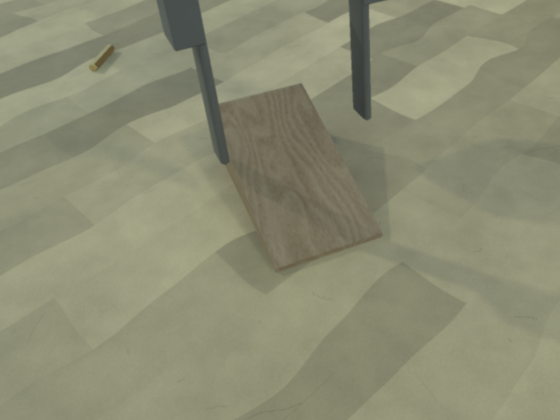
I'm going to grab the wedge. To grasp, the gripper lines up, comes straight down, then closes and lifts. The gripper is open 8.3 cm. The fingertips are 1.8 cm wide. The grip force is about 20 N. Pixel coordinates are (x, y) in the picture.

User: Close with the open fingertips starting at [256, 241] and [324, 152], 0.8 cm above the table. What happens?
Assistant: A finger hits the wedge on the way in.
